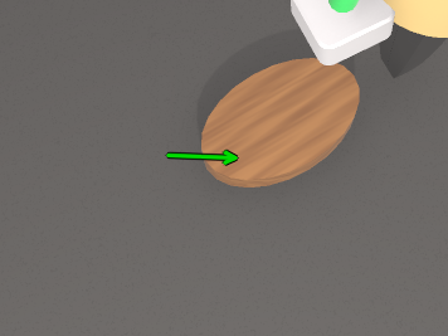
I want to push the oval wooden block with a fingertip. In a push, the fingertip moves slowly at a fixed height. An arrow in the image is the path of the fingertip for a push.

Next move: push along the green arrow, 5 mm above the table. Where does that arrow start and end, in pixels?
From [168, 155] to [235, 157]

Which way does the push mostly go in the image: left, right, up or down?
right

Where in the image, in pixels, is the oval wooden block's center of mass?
[280, 121]

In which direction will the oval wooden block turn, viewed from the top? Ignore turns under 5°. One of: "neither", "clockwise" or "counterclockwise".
counterclockwise
